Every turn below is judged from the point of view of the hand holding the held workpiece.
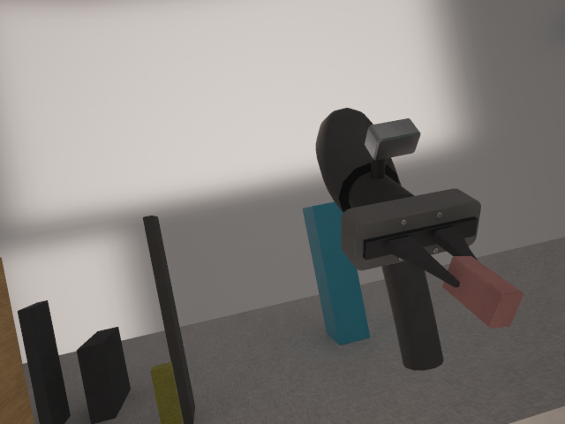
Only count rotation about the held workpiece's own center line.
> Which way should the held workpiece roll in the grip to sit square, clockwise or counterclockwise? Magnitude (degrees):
14° clockwise
